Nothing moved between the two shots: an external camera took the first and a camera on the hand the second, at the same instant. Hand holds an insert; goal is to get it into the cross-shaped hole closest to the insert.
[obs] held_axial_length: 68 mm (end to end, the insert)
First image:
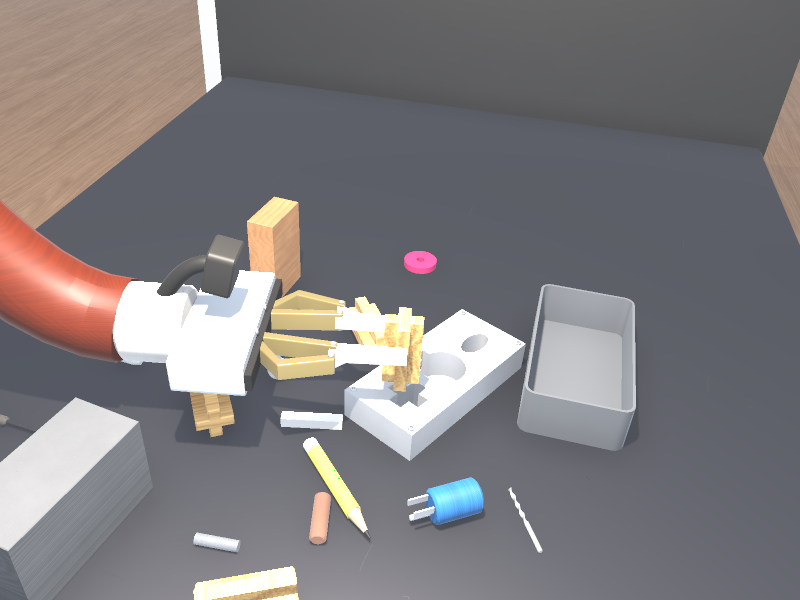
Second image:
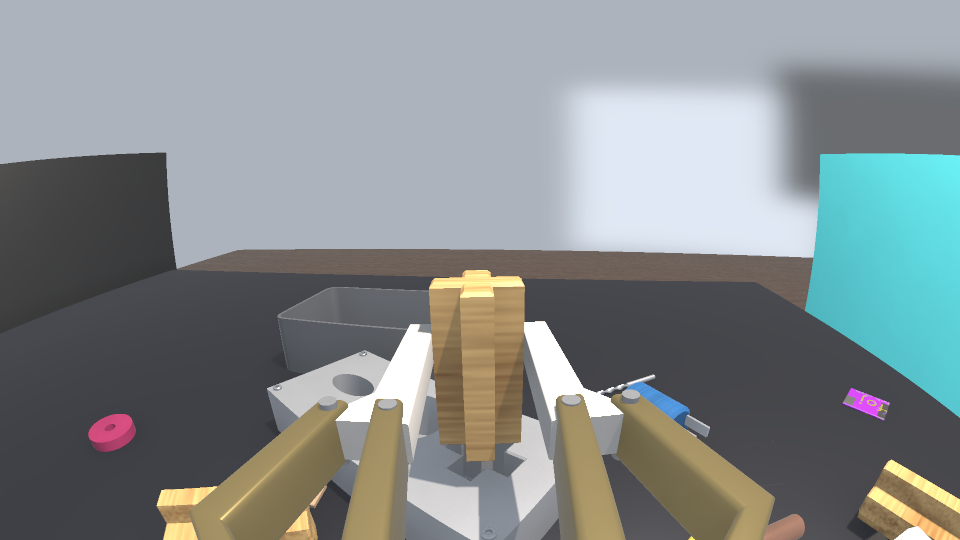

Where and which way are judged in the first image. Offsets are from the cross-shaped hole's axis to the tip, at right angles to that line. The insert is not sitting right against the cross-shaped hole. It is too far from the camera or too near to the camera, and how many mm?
Too far from the camera, by 1.3 mm.
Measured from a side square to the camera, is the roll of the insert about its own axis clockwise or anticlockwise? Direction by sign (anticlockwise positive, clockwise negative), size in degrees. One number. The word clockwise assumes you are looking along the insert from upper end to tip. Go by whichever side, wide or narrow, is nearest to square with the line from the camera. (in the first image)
-0.2
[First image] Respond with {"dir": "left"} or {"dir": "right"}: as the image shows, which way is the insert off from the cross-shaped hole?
{"dir": "left"}
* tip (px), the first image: x=400, y=379
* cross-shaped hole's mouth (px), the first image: x=407, y=393
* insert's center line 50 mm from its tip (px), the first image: x=403, y=335
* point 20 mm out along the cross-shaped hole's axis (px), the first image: x=409, y=376
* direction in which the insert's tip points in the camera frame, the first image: [-0.06, 0.81, 0.58]
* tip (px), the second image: x=480, y=438
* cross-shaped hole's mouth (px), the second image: x=483, y=452
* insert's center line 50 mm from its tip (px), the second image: x=477, y=327
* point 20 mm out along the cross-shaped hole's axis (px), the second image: x=482, y=416
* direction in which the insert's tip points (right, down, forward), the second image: [0.02, 0.97, 0.23]
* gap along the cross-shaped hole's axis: 14.3 mm
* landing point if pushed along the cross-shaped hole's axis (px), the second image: x=480, y=463
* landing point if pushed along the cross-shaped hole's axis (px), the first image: x=399, y=391
